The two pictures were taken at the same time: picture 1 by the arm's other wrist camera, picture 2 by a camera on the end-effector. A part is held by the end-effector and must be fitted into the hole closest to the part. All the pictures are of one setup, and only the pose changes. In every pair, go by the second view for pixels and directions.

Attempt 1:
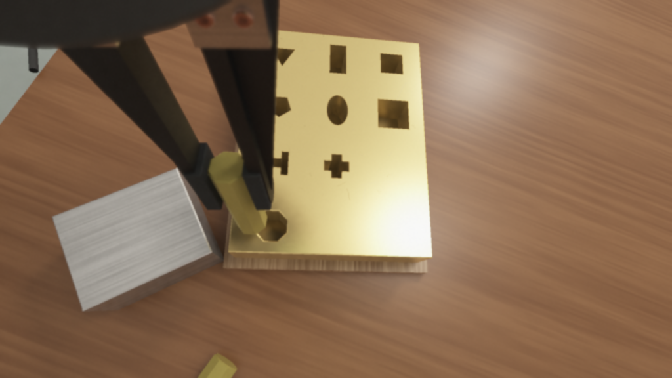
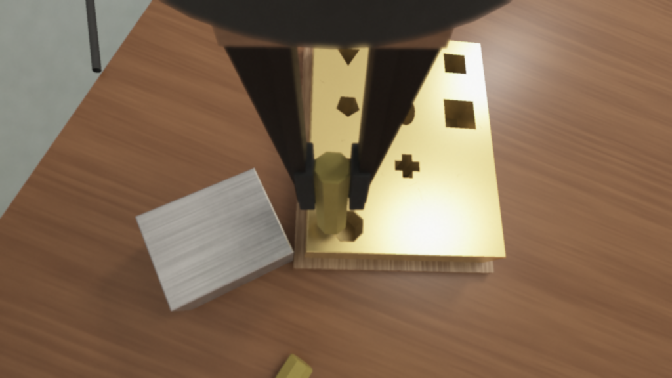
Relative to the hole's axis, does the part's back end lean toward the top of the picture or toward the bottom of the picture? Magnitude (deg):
Up, 11.1 deg

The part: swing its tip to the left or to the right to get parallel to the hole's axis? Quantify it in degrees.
Left, 6.0 deg

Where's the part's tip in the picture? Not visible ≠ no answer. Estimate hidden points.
(331, 221)

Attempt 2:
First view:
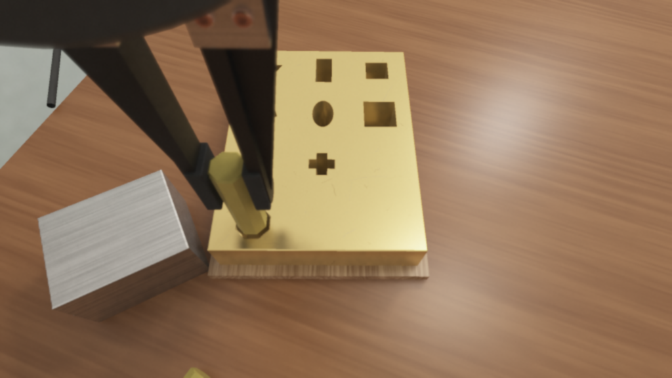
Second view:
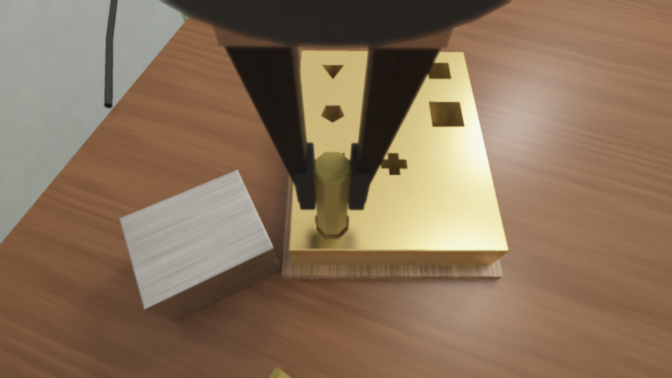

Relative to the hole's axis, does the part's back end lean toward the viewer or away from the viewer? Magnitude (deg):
0.0 deg

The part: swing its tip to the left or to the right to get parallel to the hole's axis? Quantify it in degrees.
0.0 deg

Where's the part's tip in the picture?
(332, 221)
